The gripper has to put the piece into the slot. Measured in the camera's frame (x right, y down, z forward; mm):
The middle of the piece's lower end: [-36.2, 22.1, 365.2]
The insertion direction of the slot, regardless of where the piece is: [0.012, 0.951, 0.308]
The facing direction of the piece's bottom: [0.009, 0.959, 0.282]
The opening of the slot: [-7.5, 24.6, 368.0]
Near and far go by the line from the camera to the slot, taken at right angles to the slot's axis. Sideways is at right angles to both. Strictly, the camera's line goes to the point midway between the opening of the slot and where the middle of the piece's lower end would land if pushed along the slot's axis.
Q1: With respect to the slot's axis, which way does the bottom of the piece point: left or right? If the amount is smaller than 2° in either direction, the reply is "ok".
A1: ok
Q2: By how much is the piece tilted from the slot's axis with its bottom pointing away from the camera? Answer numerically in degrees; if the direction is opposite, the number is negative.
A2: -2
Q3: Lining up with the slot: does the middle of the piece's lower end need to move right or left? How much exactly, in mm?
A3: 28.8 mm right
